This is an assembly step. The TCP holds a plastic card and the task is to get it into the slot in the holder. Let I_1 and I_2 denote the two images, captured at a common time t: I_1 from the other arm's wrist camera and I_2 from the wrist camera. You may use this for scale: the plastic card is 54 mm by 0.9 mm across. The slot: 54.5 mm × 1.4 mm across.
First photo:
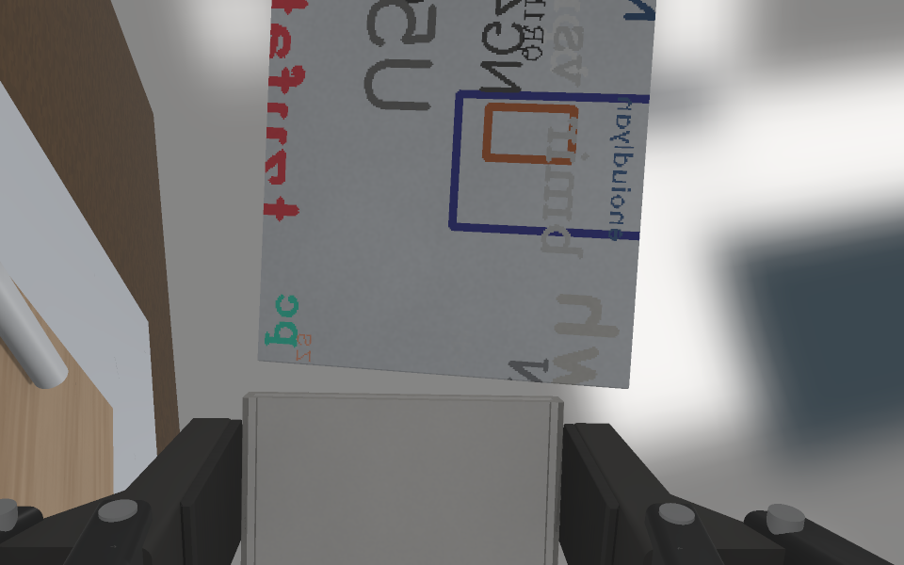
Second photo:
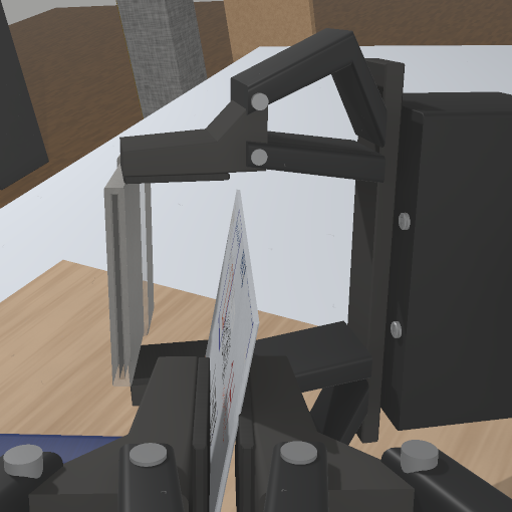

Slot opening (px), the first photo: (405, 396)
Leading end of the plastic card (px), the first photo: (437, 374)
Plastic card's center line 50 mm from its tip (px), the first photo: (456, 22)
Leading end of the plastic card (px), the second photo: (219, 288)
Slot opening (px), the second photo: (118, 291)
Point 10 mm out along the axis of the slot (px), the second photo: (113, 305)
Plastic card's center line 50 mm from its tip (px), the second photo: (220, 376)
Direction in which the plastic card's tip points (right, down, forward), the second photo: [-0.05, -0.25, 0.97]
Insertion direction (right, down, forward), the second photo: [-0.04, -0.28, 0.96]
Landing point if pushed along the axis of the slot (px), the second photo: (219, 275)
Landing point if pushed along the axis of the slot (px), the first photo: (435, 437)
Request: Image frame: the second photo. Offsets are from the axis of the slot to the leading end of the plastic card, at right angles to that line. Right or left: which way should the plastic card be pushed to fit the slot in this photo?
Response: It should be pushed to the left.
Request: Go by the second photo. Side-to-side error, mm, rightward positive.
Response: 26.5 mm
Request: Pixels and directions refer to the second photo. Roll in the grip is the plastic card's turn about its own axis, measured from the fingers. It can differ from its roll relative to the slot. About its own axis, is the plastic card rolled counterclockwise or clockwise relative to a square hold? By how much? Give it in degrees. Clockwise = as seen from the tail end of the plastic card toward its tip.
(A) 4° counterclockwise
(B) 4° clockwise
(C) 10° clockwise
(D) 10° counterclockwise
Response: C
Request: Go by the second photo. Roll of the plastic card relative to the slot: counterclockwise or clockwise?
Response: Clockwise
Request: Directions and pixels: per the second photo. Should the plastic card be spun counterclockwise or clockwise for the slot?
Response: Counterclockwise
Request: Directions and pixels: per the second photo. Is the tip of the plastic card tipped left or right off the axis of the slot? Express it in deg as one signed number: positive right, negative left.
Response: 0
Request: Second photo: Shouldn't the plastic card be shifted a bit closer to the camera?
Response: No
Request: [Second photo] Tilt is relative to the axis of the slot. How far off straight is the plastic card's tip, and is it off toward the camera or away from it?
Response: 2°, away from the camera
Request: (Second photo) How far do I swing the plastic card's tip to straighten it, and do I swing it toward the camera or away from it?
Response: 2°, toward the camera
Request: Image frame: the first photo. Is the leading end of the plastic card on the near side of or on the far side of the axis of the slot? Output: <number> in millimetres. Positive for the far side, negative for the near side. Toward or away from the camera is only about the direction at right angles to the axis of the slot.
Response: -27.8
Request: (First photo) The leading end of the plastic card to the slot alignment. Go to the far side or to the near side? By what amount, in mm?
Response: Far side, 27.8 mm
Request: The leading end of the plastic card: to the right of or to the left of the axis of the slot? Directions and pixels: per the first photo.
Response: Right
